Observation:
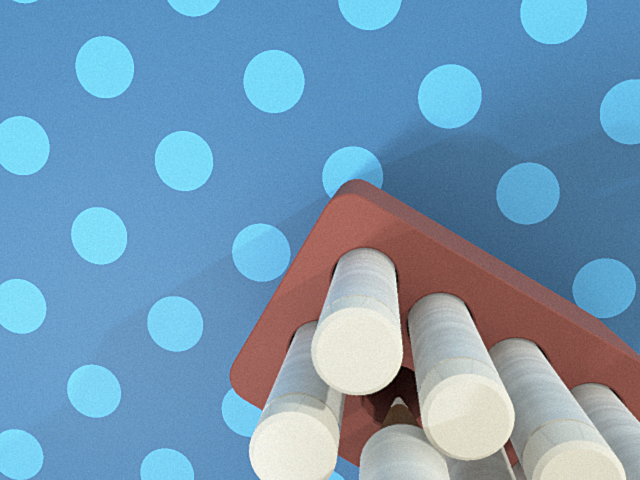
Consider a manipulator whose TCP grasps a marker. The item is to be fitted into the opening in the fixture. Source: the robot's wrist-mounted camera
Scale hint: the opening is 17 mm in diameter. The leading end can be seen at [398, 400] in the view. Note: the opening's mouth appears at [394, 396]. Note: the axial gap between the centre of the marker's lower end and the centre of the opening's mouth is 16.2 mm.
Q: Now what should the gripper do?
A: Tilt the marker's tail end 2° to the far side, pivoting on its leading end. Move the marker 0.001 m left and 0.006 m to the far side. Then guide it straight in.
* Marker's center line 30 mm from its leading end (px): [402, 456]
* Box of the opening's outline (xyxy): [361, 365, 427, 427]
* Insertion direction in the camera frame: [0.09, -0.16, 0.98]
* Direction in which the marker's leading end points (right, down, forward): [0.09, -0.12, 0.99]
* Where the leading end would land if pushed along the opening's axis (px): [396, 375]
